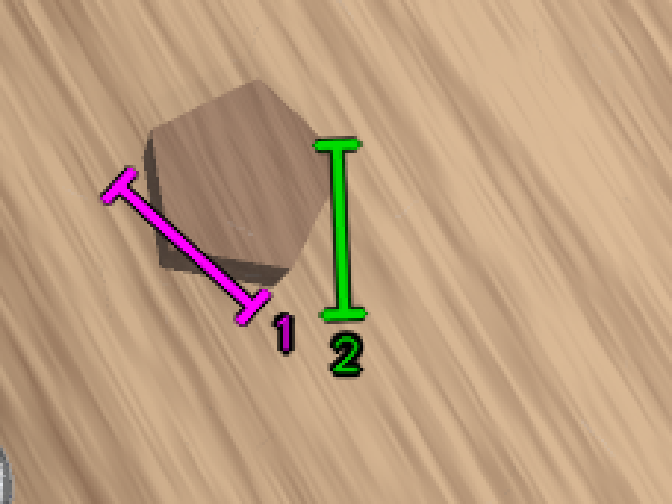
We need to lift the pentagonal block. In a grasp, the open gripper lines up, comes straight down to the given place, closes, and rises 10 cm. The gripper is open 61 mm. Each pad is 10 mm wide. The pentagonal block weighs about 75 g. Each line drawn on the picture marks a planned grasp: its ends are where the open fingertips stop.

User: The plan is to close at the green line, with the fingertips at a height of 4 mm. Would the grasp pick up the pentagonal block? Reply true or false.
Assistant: false
